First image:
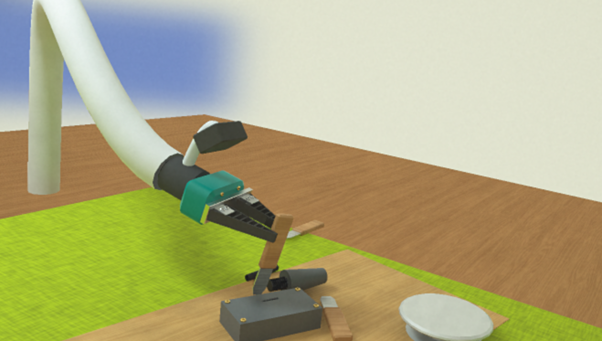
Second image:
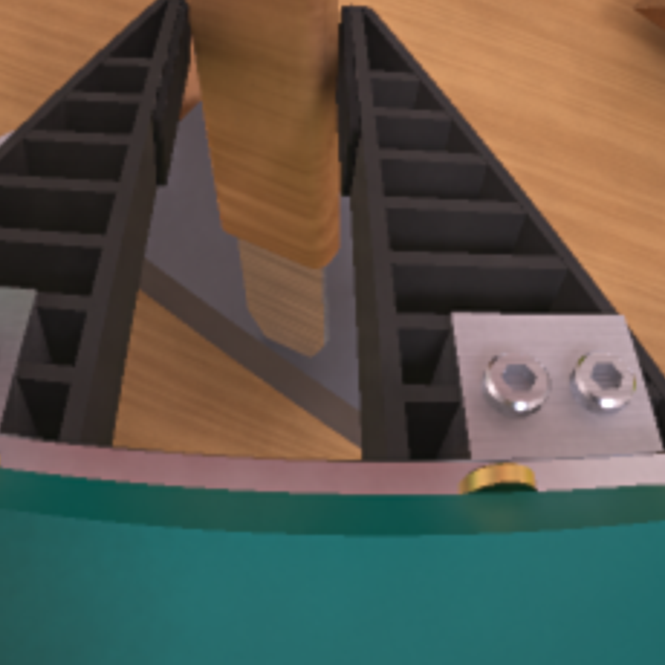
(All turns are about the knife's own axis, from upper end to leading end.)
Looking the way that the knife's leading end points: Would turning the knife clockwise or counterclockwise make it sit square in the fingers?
counterclockwise
